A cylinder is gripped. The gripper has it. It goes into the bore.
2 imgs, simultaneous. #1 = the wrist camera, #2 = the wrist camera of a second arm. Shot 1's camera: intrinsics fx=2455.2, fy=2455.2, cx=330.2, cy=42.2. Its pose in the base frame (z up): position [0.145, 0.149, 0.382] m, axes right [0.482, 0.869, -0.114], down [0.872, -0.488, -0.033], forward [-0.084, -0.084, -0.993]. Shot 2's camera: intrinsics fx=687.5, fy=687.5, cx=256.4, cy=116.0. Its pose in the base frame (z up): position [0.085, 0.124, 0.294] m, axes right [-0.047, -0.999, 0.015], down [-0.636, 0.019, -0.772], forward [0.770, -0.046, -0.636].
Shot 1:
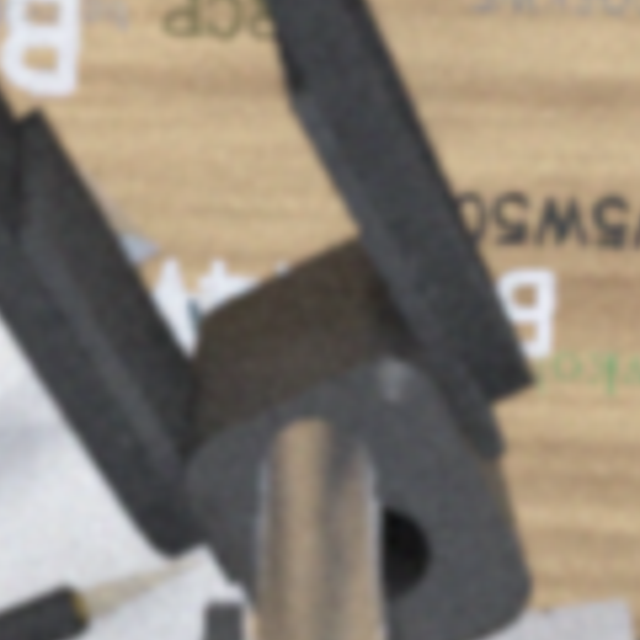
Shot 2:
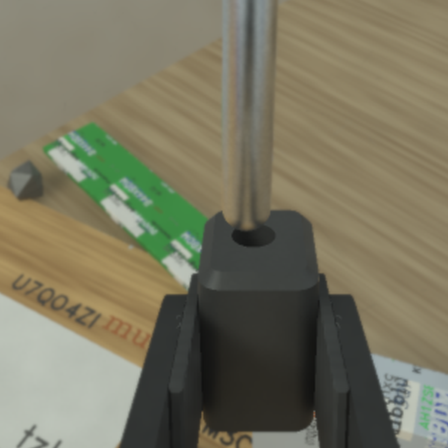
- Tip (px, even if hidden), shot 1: (317, 454)
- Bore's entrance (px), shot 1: (379, 554)
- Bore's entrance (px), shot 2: (253, 235)
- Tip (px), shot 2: (246, 227)
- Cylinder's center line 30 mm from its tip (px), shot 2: (249, 34)
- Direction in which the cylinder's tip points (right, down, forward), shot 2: [-0.02, 0.92, 0.39]
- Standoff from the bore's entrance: 9 mm
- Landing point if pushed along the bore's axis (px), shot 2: (246, 278)
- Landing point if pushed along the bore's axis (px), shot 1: (312, 402)
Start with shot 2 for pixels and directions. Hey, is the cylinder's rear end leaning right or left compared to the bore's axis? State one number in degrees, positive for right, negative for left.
1.3
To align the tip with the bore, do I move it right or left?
Right
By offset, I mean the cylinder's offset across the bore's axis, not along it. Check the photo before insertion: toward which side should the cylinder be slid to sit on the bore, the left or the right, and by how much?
The right, 1 mm
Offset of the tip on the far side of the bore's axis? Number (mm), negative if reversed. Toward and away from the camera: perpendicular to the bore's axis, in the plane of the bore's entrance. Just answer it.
-13
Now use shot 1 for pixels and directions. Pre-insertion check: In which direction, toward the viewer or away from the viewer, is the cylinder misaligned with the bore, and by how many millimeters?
Toward the viewer, 12 mm
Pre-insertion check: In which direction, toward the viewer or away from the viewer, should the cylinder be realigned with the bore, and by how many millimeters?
Away from the viewer, 12 mm
